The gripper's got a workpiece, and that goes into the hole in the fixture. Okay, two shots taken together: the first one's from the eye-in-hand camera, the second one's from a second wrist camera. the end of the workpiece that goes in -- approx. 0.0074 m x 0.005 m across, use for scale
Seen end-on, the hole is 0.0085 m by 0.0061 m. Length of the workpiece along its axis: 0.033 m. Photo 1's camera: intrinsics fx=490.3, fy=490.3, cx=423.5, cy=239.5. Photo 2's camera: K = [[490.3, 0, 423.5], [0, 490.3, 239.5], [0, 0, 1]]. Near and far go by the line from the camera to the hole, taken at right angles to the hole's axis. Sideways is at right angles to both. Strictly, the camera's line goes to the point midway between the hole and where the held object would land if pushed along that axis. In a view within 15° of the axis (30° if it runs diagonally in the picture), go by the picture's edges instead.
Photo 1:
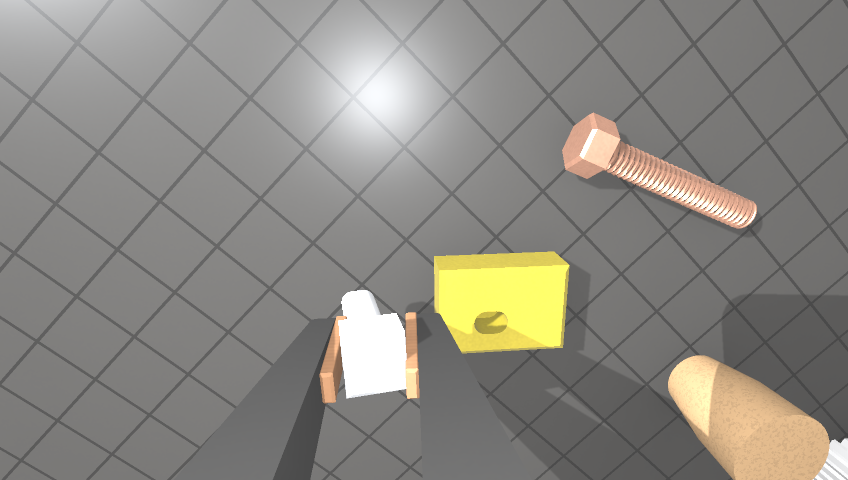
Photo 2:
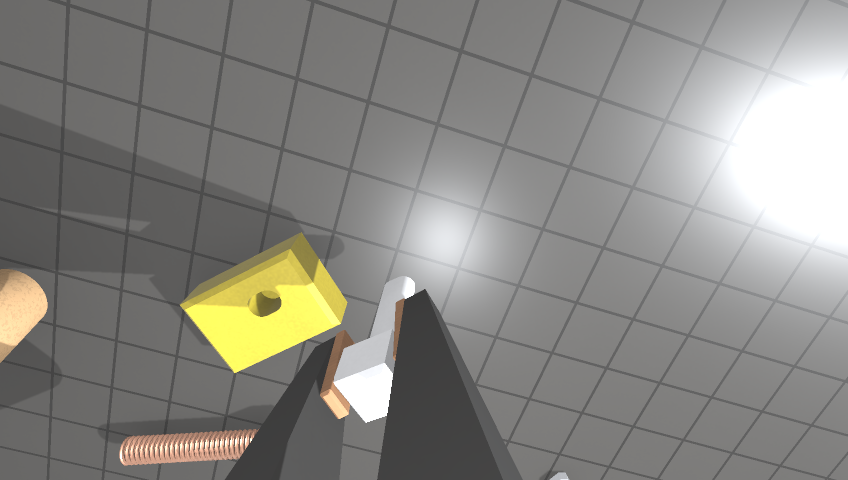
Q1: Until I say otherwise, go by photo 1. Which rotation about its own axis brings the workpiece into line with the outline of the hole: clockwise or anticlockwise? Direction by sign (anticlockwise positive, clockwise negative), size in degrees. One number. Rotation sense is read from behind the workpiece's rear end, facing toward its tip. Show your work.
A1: Across its tip, its midline runs from [341, 303] to [374, 299]
Matched to the hole, that would run from [341, 302] to [374, 299]
So it's rolled about 2° anticlockwise
=> -2
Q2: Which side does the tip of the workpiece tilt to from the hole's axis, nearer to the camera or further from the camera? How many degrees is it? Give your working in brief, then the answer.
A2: Tip at [358, 301]
30 mm back along its center line: [374, 359]
If it were straight, that would be at [351, 372]
The difference has a component of 6.4 px nearer to the camera
At about 5.3 px/mm, that's 6.4 / 5.3 = 1.2 mm
Its rear end leans asin(1.2 / 30) = 2° that way, so its tip points further from the camera
=> 2° further
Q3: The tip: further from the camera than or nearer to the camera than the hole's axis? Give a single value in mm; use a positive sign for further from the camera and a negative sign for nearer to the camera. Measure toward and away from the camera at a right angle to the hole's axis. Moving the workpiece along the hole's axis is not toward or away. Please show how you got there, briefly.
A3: Photo 1: tip at [358, 301], hole at [491, 322]
Photo 2: tip at [399, 287], hole at [264, 303]
Let g be the gap along the axis, d the offset away from photo 1's camera, and s the offset to the right in photo 1
s ≈ -29.3 mm
In photo 1 it looks -17.3 mm out along the axis: 0.49 g + 0.85 d + 0.21 s = -17.3
In photo 2 it looks -17.3 mm out along the axis: 0.56 g - 0.24 d + 0.8 s = -17.3
Solving: g = 4.3 mm, d = -15.6 mm
=> -15.6
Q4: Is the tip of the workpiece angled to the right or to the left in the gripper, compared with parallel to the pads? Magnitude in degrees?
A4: 11° left
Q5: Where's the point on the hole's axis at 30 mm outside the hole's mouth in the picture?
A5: [527, 393]
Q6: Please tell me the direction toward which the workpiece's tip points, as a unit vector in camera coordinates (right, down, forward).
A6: [-0.22, -0.21, 0.95]
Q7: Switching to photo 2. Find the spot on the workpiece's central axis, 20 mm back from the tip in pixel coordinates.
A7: [385, 346]
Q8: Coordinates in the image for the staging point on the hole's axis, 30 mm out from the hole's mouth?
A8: [213, 384]
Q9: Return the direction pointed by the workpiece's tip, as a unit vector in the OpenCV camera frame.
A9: [0.09, -0.48, 0.88]
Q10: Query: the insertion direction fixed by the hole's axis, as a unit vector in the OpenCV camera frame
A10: [0.01, -0.37, 0.93]
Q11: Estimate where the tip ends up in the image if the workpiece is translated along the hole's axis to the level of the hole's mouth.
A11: [400, 279]
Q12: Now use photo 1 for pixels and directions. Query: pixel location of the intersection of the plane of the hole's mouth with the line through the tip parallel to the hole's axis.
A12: [358, 293]
